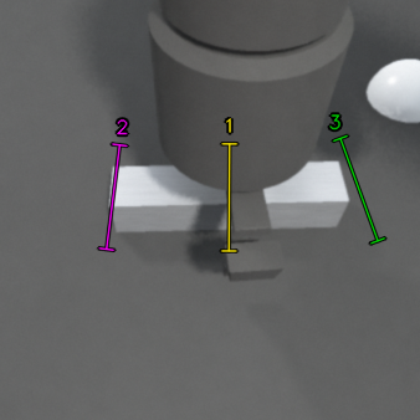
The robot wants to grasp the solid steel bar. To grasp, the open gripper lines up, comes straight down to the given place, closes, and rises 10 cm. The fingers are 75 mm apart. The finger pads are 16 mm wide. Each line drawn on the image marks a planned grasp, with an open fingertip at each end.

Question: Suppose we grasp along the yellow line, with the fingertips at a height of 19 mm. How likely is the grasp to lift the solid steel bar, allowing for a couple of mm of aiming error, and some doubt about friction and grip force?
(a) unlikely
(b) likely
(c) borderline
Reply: b
